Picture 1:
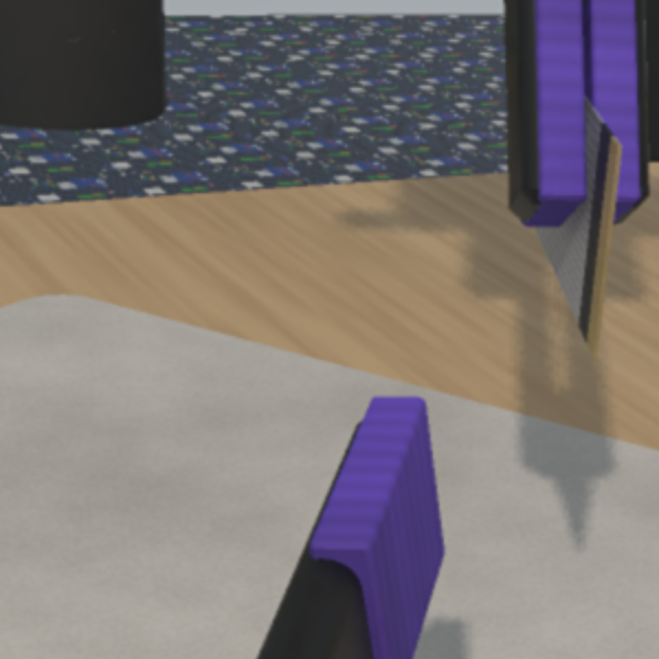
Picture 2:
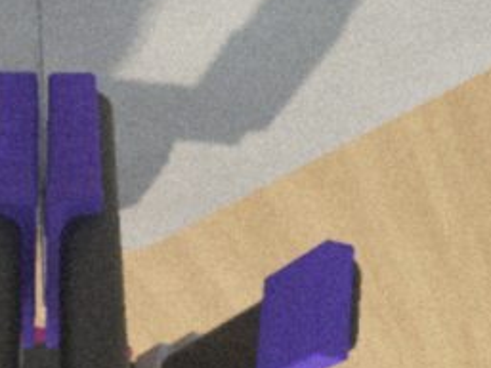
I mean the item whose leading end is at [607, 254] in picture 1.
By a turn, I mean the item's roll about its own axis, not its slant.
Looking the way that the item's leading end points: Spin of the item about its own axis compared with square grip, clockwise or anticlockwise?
anticlockwise
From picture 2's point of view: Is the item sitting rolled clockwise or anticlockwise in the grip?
anticlockwise
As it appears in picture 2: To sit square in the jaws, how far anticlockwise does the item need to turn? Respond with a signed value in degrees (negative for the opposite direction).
-3.0
